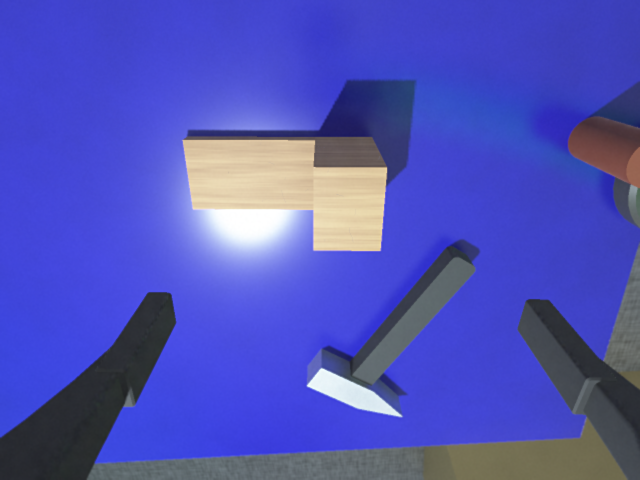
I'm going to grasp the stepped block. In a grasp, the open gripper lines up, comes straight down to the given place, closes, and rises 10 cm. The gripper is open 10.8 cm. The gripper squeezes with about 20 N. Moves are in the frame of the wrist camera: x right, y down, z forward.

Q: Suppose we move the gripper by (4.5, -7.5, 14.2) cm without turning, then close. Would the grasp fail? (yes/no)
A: yes

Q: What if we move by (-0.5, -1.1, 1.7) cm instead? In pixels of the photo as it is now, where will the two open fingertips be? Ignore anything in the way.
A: (176, 269) and (481, 274)

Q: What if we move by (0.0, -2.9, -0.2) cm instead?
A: (172, 214) and (523, 221)
